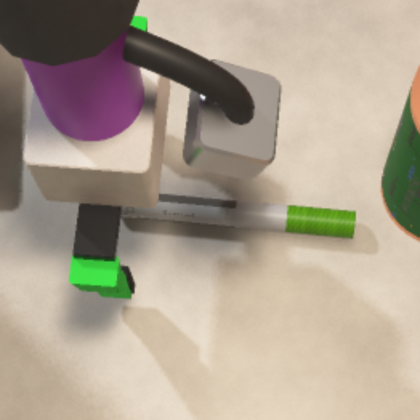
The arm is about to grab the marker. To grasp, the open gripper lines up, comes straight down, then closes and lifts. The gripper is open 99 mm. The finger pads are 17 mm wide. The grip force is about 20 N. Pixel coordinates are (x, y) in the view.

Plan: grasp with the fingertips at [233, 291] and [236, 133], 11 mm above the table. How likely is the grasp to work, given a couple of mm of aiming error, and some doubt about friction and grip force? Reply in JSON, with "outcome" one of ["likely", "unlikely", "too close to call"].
{"outcome": "too close to call"}
